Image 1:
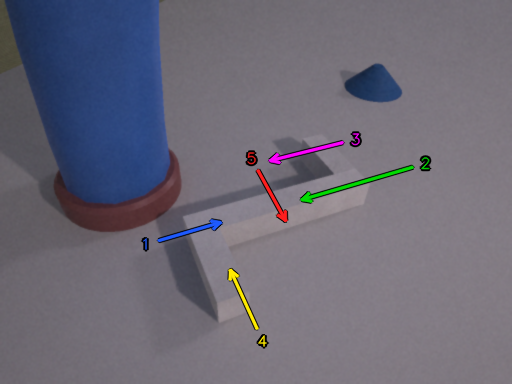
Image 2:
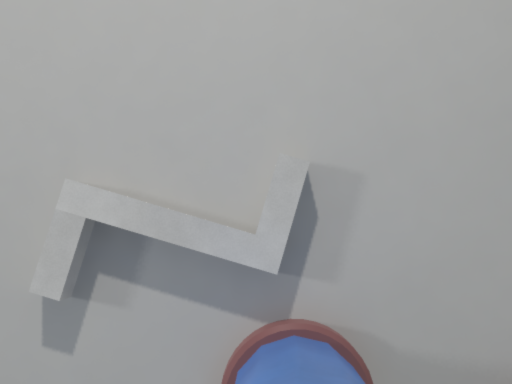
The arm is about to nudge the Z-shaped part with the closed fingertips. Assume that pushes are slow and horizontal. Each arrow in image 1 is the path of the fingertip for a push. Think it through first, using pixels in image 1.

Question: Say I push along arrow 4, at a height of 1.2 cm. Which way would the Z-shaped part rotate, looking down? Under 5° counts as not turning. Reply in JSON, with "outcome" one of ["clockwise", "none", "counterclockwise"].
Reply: Center of mass: (280, 209)
Path: (256, 328) to (230, 270)
Looking along the push, its line passes 5.1 cm left of the center of mass.
Pushing on the left turns it clockwise.
Answer: {"outcome": "clockwise"}
